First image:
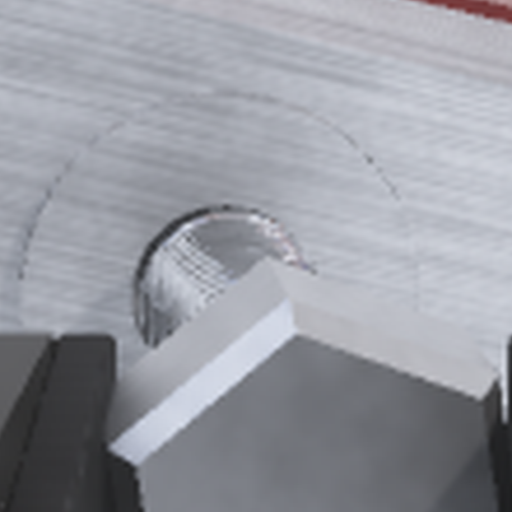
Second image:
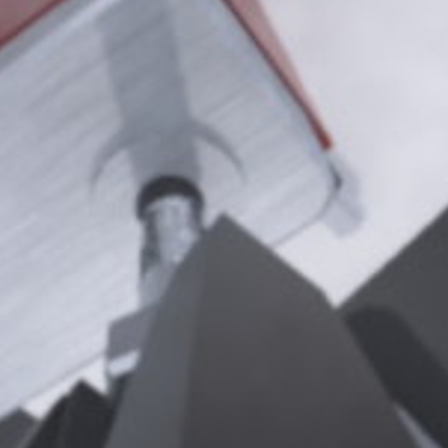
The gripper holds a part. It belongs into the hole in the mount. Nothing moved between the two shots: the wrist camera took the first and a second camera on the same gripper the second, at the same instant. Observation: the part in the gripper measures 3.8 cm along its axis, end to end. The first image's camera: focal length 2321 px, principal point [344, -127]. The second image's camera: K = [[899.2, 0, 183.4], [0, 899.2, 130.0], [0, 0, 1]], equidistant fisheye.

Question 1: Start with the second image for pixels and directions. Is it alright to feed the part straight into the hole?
No. Tilt the part's back end 3 deg toward the viewer, pivoting on its tip. Shift the part 1 mm to the left and 1 mm toward the viewer. Then guide it straight in.
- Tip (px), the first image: [228, 297]
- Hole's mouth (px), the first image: [222, 295]
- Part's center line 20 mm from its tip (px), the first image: [271, 399]
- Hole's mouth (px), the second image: [170, 207]
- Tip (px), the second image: [176, 226]
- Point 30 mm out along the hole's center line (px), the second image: [175, 320]
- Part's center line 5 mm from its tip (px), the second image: [176, 244]
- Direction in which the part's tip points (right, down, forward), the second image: [-0.02, -0.40, 0.92]
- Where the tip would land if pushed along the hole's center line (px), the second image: [175, 211]
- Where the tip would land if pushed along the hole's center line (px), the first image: [224, 277]

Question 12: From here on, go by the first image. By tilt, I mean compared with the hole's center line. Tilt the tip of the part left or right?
Right

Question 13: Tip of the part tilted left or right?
Left
